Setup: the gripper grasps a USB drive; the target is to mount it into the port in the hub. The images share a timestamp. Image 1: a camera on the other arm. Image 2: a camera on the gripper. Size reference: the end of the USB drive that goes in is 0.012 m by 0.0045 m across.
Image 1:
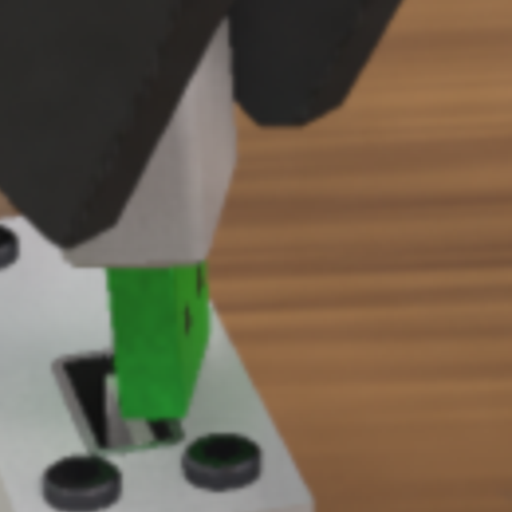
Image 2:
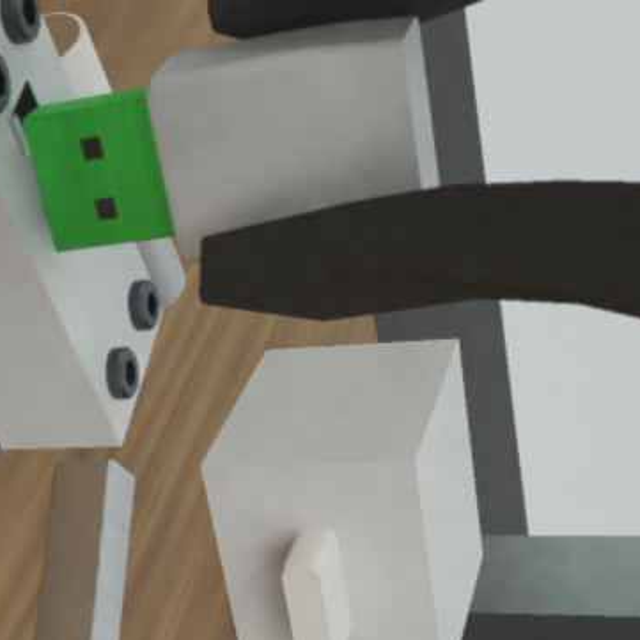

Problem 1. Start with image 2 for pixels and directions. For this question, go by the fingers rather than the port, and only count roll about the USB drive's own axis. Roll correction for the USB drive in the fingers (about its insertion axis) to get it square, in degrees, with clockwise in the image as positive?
31.7°
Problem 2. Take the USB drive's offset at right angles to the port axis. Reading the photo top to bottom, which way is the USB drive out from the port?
Toward the bottom
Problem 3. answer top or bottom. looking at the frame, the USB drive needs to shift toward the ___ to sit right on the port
top
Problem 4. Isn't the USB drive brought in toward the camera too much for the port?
Yes
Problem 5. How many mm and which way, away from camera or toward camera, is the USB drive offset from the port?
2.8 mm toward the camera.
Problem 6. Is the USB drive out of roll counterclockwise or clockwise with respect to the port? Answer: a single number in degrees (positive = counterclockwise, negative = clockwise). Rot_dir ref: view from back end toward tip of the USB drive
-21.9
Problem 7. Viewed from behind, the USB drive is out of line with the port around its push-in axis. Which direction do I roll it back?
Counterclockwise
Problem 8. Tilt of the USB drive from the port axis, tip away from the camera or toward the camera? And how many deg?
Toward, 2.5°
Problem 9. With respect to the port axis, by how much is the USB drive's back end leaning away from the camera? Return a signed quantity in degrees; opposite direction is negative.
+2.5
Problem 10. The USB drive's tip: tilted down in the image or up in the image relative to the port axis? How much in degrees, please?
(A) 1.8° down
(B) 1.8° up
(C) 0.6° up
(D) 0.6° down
A
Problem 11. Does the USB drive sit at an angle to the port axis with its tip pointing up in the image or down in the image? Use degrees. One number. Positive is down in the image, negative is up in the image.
+1.8
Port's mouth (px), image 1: (116, 400)
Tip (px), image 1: (167, 376)
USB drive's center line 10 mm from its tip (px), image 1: (154, 241)
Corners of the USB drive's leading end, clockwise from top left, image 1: (148, 332), (212, 331), (186, 421), (120, 422)
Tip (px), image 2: (46, 180)
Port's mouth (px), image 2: (44, 154)
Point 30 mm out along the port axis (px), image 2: (383, 109)
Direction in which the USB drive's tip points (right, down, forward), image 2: [-0.90, 0.04, 0.43]
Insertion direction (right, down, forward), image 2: [-0.89, 0.00, 0.46]
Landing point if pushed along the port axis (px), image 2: (33, 181)
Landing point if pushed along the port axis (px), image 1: (167, 391)
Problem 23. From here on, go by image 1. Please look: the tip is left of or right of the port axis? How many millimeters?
Right, 3.5 mm
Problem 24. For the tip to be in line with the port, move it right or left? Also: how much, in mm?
Left, 3.5 mm
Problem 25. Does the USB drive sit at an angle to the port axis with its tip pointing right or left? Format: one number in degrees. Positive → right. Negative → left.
+3.1
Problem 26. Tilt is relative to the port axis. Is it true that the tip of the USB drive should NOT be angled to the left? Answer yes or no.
no
